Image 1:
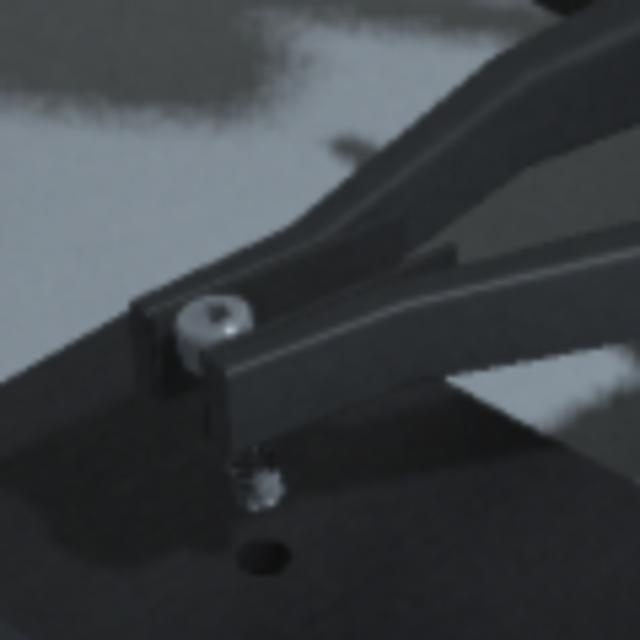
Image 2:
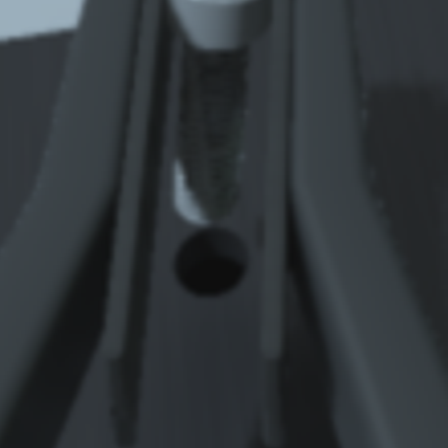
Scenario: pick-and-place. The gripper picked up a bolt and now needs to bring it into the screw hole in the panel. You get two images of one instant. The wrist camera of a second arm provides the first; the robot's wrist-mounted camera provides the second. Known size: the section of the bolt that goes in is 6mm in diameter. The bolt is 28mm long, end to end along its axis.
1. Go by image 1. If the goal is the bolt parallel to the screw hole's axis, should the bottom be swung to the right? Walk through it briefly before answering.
Bottom at (259, 495)
20 mm back along its center line: (224, 368)
If it were straight, that would be at (256, 367)
The difference has a component of 31.5 px to the left
At about 8.24 px/mm, that's 31.5 / 8.24 = 3.8 mm
Its upper end leans asin(3.8 / 20) = 11° that way, so its bottom points to the right
Answer: no

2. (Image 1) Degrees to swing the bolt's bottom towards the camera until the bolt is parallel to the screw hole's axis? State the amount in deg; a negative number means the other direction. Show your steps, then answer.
If it were straight, the bolt would be seen about 51° from end-on
It's seen about 53° from end-on
Its upper end leans 53 - 51 = 2° further from the camera, so its bottom points nearer to the camera
Answer: -2

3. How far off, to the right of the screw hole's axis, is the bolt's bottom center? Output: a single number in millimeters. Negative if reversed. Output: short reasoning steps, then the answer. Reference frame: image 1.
Bottom at (259, 495), screw hole at (263, 557)
Gap along the axis ≈ 10.0 mm
Pushed straight in, it lands at (261, 556)
Its miss has a component of 2.0 px to the left
Scale that way ≈ 7.84 px/mm
Offset = 2.0 / 7.84 = 0.3 mm
Answer: -0.3

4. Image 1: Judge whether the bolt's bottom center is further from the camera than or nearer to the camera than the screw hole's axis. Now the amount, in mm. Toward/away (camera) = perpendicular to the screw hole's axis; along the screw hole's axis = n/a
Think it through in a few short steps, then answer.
Image 1: bottom at (259, 495), screw hole at (263, 557)
Image 2: bottom at (206, 198), screw hole at (211, 261)
Let g be the gap along the axis, d the offset away from image 1's camera, and s the offset to the right in image 1
s ≈ -0.3 mm
In image 1 it looks 7.7 mm out along the axis: 0.76 g + 0.65 d = 7.7
In image 2 it looks 5.3 mm out along the axis: 0.53 g - 0.61 d - 0.59 s = 5.3
Solving: g = 9.9 mm, d = 0.2 mm
Answer: further, 0.2 mm

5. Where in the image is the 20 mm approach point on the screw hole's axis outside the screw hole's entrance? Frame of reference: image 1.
(260, 433)

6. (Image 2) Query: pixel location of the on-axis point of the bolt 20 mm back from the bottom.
(217, 32)

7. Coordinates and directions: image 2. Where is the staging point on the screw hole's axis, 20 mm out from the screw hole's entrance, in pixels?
(192, 132)

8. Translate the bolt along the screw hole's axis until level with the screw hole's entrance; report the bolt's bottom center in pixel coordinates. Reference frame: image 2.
(215, 260)
